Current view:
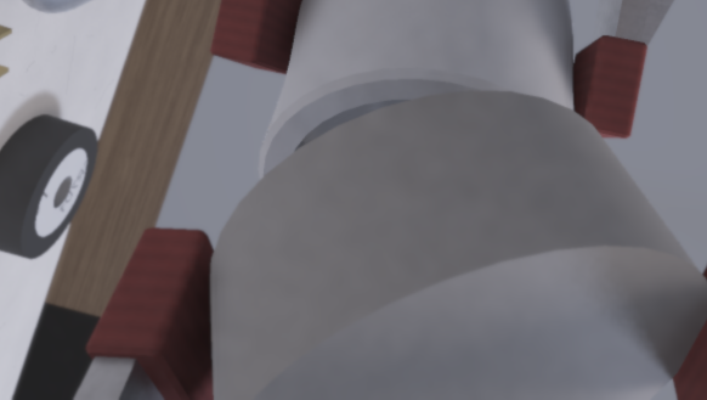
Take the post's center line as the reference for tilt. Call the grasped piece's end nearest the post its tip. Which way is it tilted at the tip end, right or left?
left
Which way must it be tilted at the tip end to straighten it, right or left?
right
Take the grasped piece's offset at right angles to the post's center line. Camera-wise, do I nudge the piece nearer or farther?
farther
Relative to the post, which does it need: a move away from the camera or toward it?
away
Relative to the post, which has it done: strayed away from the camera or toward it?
toward
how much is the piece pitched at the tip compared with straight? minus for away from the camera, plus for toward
-2°
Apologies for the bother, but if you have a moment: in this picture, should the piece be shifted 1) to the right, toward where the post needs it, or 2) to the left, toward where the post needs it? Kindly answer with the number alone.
2
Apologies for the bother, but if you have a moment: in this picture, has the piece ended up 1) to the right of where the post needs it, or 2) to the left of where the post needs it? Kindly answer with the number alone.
1
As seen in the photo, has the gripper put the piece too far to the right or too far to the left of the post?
It has put it too far to the right.
